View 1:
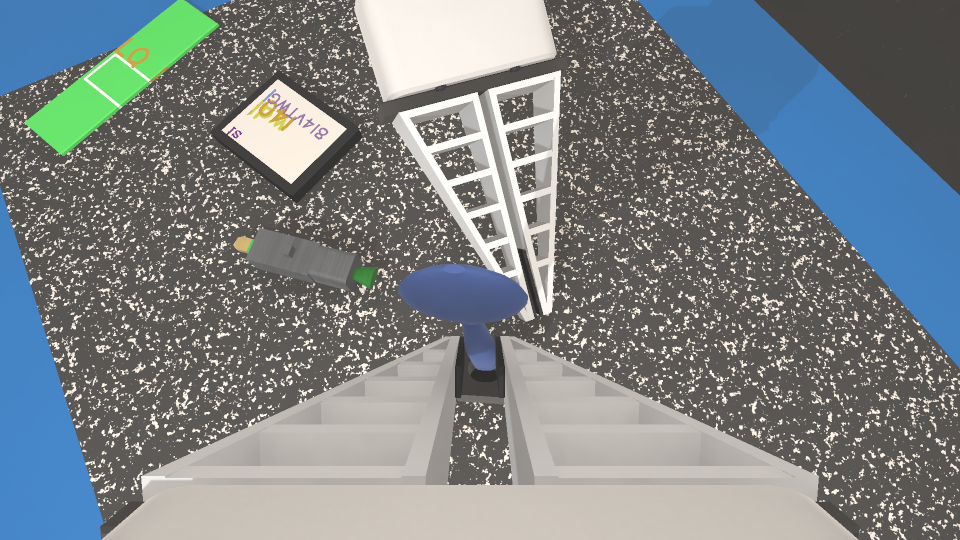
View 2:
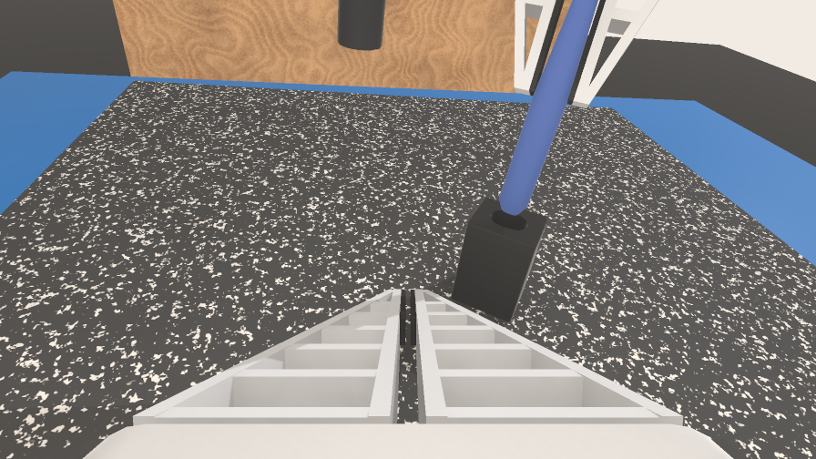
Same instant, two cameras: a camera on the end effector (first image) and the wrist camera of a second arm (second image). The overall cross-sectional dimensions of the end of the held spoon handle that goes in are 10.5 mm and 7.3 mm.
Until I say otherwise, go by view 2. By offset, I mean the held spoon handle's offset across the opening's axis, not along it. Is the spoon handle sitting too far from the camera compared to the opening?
No

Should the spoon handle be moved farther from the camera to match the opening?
Yes

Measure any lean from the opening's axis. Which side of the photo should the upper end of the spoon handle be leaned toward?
The left.
